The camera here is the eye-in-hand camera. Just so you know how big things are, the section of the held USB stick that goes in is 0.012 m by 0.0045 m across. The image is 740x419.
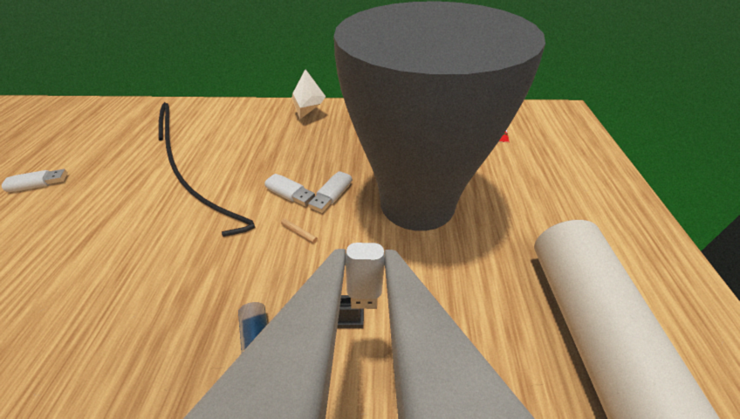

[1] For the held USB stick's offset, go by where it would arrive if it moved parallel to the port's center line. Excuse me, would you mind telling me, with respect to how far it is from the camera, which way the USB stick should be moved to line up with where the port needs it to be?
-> Farther from the camera
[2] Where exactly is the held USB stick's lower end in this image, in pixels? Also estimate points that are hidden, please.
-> x=364, y=304
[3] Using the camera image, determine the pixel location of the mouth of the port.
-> x=343, y=302
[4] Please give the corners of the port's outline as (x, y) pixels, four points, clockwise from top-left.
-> x=332, y=297, x=355, y=297, x=355, y=306, x=331, y=306
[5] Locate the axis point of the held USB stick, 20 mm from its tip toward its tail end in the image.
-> x=364, y=280
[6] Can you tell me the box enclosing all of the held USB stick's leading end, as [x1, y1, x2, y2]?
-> [351, 300, 377, 309]
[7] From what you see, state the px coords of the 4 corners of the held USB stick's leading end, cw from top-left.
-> x=351, y=300, x=377, y=300, x=377, y=309, x=351, y=308
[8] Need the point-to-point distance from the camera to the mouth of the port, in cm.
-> 18.9 cm
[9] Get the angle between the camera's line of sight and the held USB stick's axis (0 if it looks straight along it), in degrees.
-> 29
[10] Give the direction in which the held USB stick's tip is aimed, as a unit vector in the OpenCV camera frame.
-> [-0.02, 0.71, 0.71]
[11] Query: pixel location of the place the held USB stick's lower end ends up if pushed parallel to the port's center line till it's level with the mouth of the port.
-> x=365, y=322
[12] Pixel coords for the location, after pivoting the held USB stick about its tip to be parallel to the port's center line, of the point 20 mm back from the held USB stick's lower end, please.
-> x=362, y=280
